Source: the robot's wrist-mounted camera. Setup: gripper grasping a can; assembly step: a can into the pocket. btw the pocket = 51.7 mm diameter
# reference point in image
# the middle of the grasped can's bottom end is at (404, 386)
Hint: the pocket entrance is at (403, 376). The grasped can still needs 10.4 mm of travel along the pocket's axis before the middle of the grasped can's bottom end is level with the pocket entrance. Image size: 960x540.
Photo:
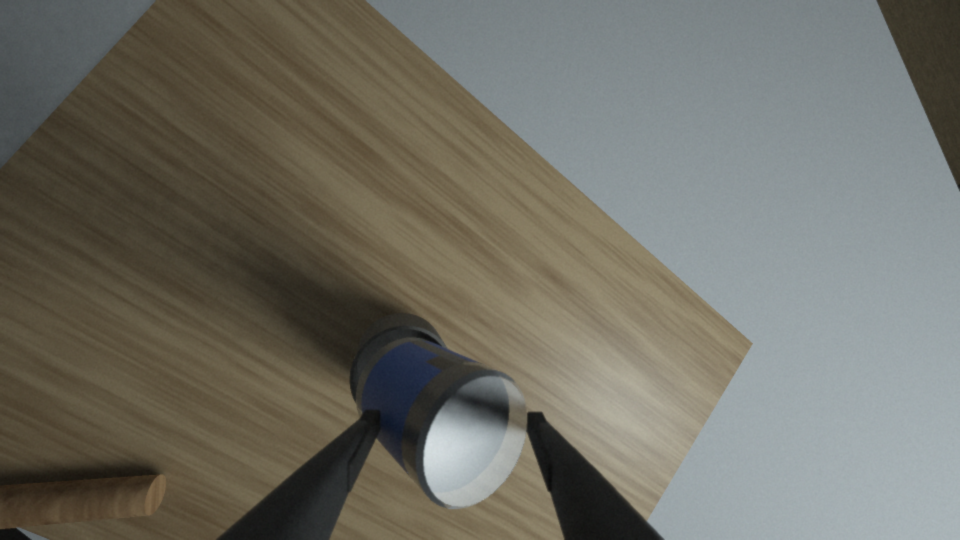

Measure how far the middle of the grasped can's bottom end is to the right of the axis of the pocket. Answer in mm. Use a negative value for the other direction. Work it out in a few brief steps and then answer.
Leading end at (404, 386), pocket at (403, 376)
Gap along the axis ≈ 10.4 mm
Pushed straight in, it lands at (403, 379)
Its miss has a component of 0.6 px to the left
Scale that way ≈ 1.92 px/mm
Offset = 0.6 / 1.92 = 0.3 mm
Answer: -0.3
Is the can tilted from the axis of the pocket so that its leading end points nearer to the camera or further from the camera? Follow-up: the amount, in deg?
3° nearer
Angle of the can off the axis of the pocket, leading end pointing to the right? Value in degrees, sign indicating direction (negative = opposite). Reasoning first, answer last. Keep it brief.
Leading end at (404, 386)
50 mm back along its center line: (457, 423)
If it were straight, that would be at (410, 432)
The difference has a component of 49.3 px to the right
At about 2.62 px/mm, that's 49.3 / 2.62 = 18.8 mm
Its tail end leans asin(18.8 / 50) = 22° that way, so its leading end points to the left
Answer: -22
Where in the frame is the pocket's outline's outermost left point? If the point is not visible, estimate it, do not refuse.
(353, 386)
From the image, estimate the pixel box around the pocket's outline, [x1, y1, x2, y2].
[353, 329, 451, 423]
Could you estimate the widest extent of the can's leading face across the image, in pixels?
97
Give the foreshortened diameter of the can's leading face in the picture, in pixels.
78
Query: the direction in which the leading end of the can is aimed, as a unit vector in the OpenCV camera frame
[-0.59, -0.05, 0.80]
